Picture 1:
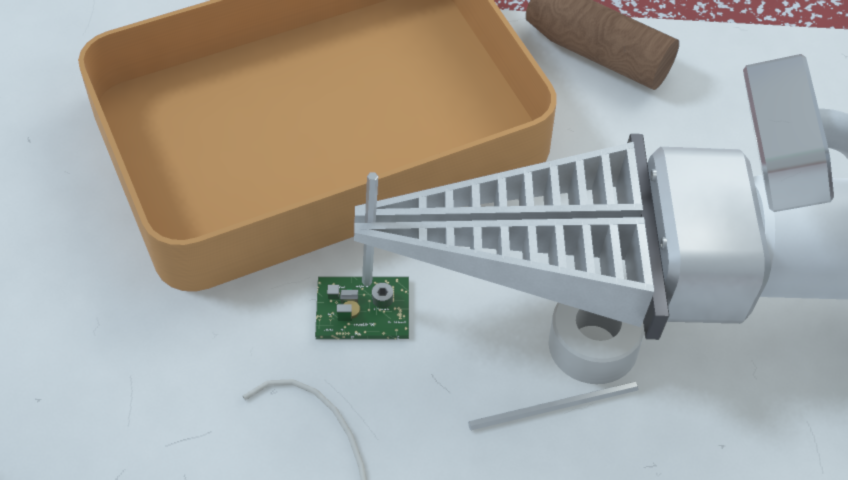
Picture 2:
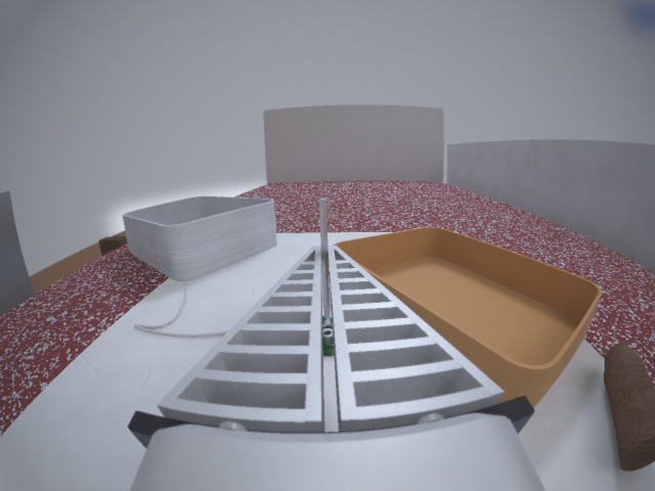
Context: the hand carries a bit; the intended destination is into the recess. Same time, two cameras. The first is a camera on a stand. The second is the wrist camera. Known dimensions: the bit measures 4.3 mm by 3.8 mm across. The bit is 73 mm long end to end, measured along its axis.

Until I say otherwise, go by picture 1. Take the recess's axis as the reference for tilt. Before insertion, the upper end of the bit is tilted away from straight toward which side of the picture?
Right
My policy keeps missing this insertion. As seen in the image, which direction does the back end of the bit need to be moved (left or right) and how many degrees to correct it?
Left, 3 degrees
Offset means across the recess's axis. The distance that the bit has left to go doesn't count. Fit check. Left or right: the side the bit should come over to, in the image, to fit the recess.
Right
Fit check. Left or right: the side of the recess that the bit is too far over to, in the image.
Left
